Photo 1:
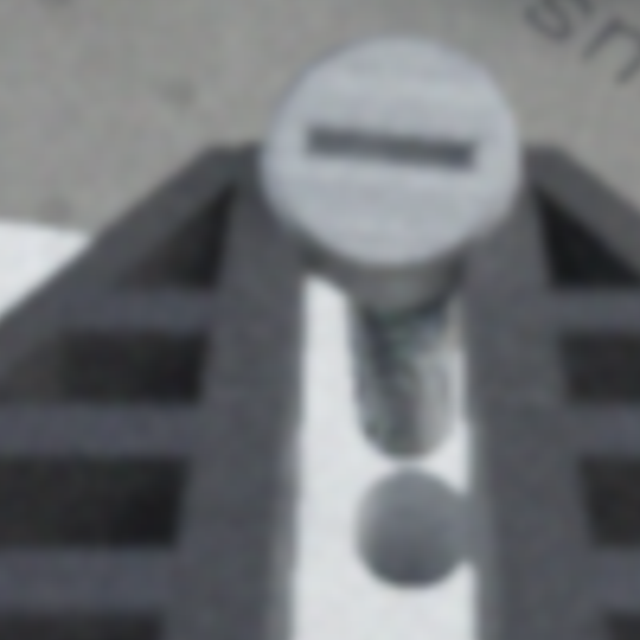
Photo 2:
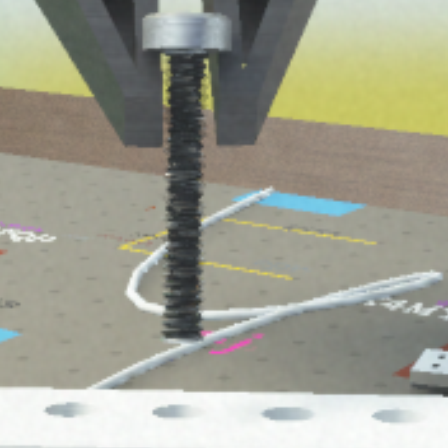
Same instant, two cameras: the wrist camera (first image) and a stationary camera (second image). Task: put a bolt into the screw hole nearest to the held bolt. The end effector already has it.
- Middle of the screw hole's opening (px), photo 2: (179, 411)
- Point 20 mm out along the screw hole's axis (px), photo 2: (178, 266)
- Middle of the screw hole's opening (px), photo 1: (411, 528)
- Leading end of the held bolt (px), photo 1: (407, 414)
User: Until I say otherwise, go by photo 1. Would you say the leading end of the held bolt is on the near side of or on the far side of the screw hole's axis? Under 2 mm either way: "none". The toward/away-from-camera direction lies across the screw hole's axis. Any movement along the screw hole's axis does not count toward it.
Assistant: Far side
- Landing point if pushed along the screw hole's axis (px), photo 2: (182, 417)
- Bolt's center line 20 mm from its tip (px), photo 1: (399, 302)
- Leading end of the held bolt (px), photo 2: (182, 341)
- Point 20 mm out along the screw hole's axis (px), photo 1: (414, 389)
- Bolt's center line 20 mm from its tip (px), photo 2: (184, 187)
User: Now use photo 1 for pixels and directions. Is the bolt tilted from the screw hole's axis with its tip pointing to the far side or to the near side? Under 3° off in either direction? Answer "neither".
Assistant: Far side
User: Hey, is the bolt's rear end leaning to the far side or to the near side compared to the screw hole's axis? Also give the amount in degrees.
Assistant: 7° to the near side
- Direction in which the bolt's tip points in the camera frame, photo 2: [-0.01, 0.98, 0.21]
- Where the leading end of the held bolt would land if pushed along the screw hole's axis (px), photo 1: (405, 484)
